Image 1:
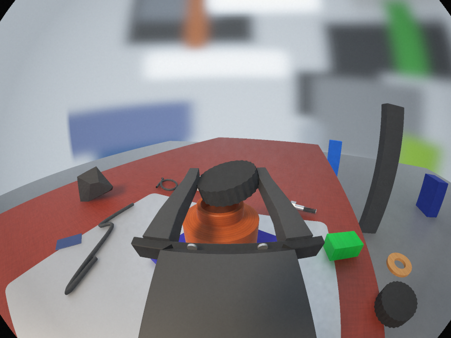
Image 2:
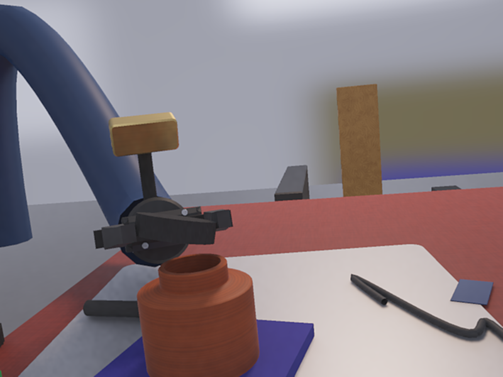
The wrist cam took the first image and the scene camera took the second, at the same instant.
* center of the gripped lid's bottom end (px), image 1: (229, 187)
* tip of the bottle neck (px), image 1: (220, 202)
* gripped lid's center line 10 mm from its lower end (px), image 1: (226, 177)
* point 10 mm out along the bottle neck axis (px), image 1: (219, 193)
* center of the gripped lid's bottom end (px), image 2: (174, 238)
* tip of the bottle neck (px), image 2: (192, 263)
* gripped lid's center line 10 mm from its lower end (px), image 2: (176, 223)
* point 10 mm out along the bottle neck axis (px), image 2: (190, 248)
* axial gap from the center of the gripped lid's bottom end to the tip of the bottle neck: 17 mm
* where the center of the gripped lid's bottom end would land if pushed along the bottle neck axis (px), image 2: (177, 264)
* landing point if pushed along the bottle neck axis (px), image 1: (230, 204)
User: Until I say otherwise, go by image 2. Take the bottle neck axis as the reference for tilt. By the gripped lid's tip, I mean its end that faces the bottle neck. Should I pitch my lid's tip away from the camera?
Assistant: Yes.
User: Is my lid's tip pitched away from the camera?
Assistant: No.
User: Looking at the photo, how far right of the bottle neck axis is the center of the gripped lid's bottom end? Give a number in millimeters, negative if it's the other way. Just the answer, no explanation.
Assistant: -10
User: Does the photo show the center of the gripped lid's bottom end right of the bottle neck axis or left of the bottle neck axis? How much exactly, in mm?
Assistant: left, 10 mm
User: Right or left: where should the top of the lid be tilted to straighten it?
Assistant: left
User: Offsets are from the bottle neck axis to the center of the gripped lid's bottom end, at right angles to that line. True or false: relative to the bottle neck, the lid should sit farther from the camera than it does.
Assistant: False
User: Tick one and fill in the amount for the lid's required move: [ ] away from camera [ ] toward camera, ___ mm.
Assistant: Toward camera, 3 mm
